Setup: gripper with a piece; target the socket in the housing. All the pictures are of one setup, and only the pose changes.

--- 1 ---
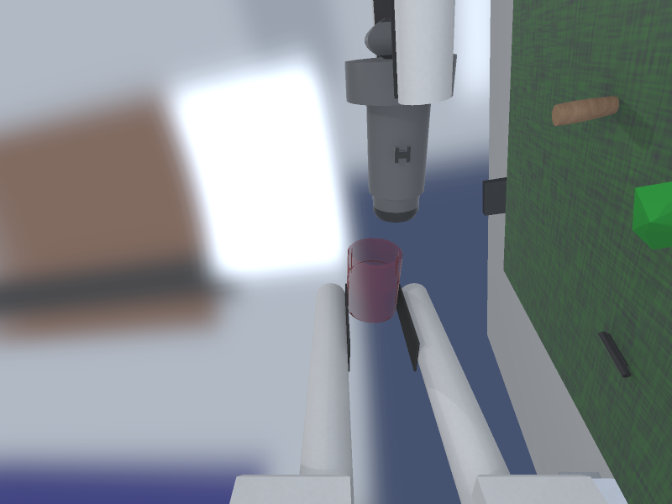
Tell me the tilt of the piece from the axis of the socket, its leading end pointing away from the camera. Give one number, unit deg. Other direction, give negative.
-1
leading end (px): [395, 213]
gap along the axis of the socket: 16.0 mm

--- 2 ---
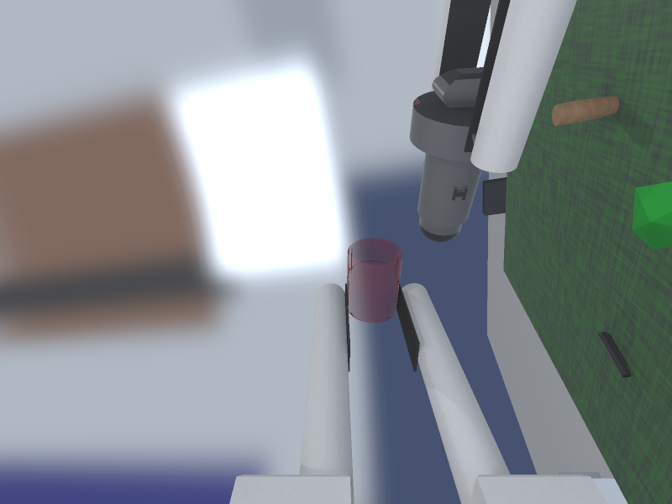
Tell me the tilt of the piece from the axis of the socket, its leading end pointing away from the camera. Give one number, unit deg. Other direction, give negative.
10
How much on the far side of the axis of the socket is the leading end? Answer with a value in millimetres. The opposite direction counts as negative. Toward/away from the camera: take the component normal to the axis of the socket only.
14.2
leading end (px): [438, 230]
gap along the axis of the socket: 4.3 mm

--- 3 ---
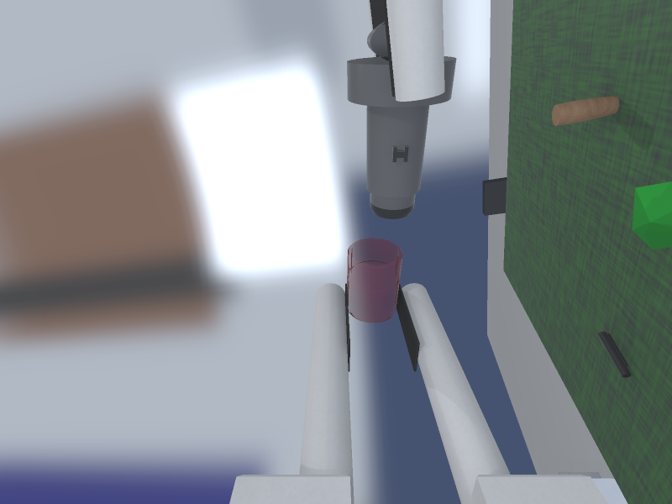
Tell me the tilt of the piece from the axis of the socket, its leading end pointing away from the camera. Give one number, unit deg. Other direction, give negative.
1
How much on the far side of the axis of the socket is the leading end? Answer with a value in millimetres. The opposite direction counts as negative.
4.3
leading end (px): [391, 210]
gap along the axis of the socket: 15.4 mm

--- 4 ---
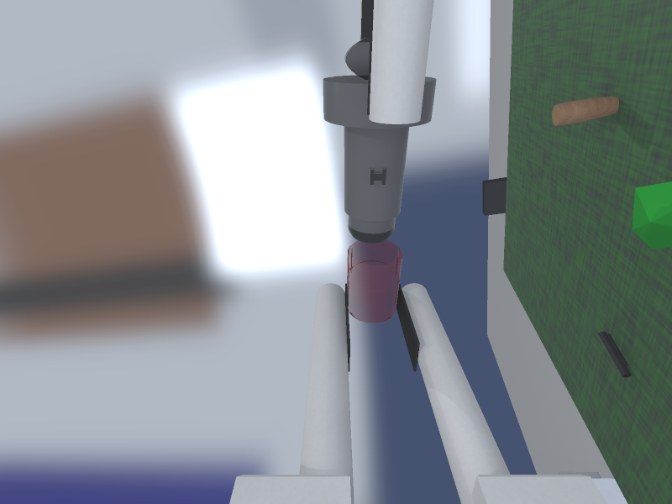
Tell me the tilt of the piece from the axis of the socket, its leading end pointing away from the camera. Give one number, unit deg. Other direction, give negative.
-2
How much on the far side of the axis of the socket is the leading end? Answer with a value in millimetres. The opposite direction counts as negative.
-6.4
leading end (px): [371, 233]
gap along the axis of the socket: 11.3 mm

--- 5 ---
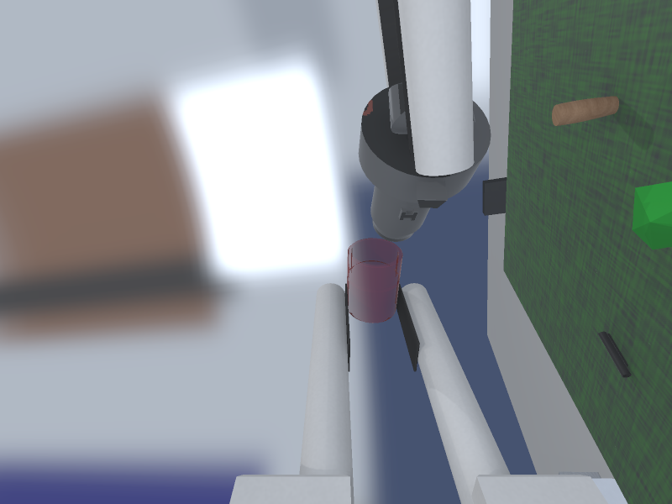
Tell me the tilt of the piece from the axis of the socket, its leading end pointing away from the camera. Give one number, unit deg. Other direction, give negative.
32
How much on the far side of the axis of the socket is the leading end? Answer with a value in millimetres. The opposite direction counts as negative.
2.2
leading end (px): [393, 225]
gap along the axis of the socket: 10.6 mm

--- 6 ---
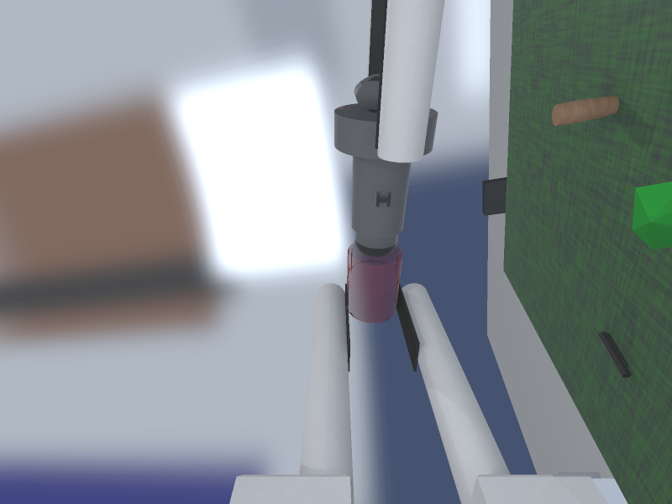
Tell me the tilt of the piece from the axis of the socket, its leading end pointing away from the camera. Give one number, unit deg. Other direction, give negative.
0
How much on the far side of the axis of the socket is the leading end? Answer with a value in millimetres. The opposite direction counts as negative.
0.0
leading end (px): [375, 246]
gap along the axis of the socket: 2.0 mm

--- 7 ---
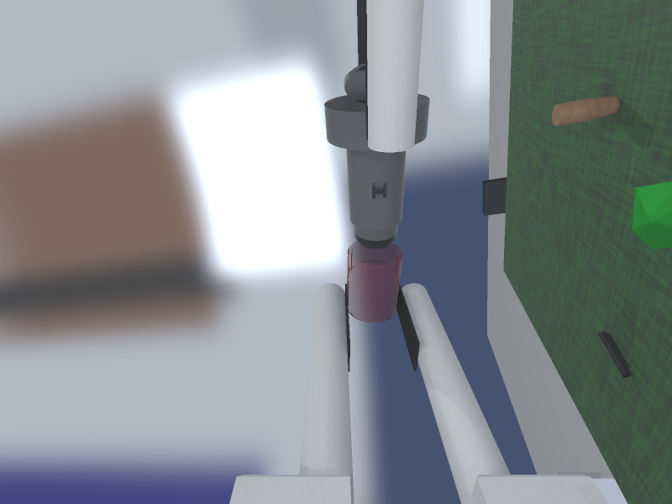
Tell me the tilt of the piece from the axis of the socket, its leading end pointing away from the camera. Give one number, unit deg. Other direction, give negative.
1
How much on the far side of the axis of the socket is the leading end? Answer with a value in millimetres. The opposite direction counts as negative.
0.7
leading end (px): [375, 239]
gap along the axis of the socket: 5.0 mm

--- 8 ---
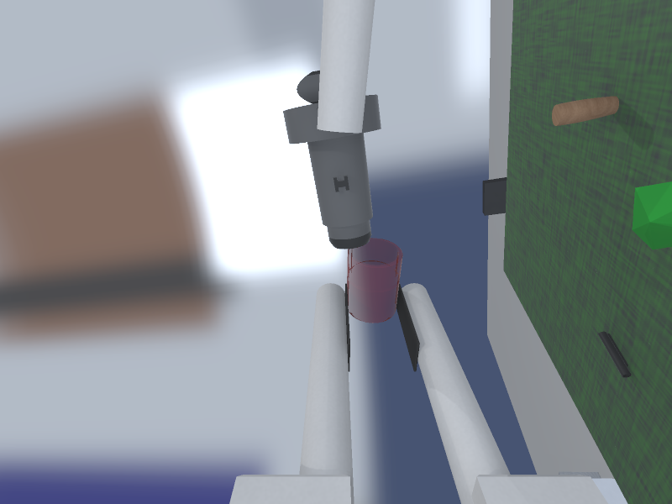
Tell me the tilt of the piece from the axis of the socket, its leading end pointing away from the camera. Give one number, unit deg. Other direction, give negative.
-11
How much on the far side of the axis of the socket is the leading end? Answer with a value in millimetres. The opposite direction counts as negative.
-1.2
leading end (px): [351, 242]
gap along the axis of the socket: 4.2 mm
